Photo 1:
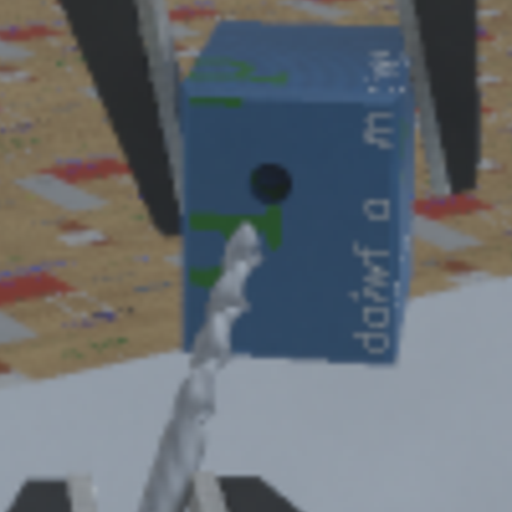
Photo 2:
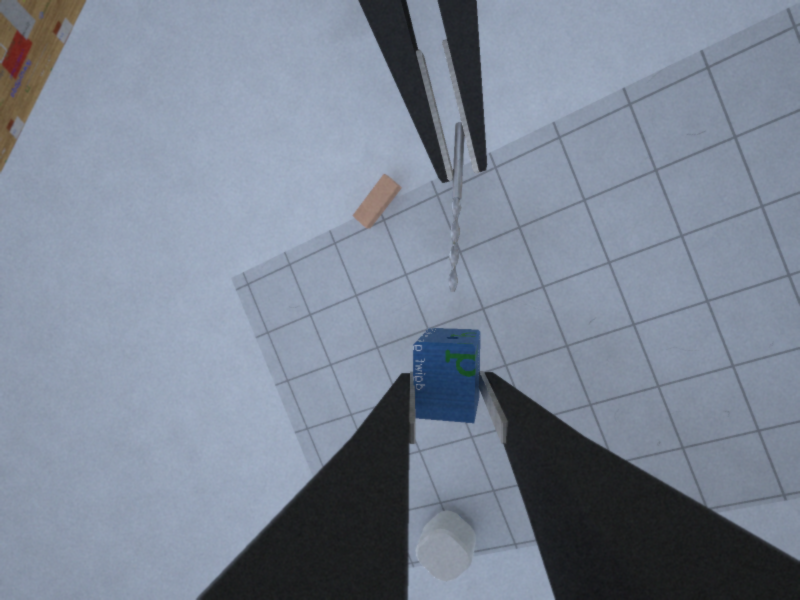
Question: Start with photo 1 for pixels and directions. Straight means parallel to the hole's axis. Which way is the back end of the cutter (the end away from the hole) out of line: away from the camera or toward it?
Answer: Away from the camera
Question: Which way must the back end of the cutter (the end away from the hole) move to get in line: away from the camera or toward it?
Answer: Toward it
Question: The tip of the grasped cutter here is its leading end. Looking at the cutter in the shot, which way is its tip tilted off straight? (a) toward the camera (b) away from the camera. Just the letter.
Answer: a
